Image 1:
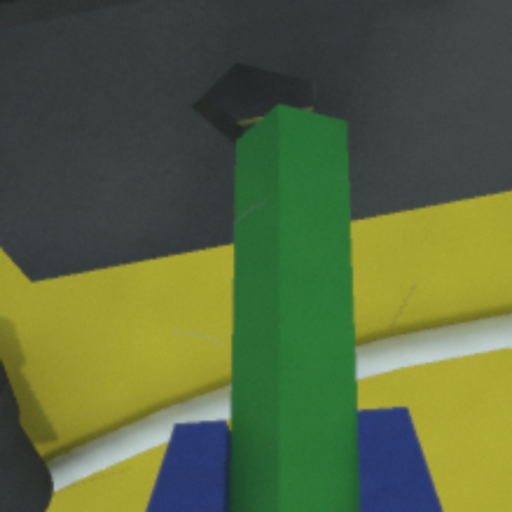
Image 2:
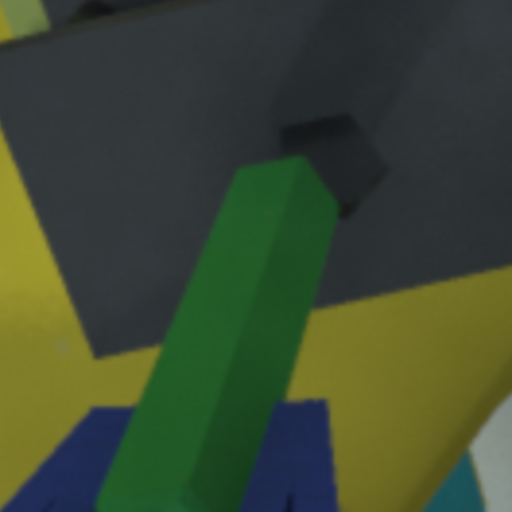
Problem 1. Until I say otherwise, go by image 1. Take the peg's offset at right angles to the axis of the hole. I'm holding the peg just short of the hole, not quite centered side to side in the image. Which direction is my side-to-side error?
Rightward.
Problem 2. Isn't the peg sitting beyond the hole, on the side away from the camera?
No
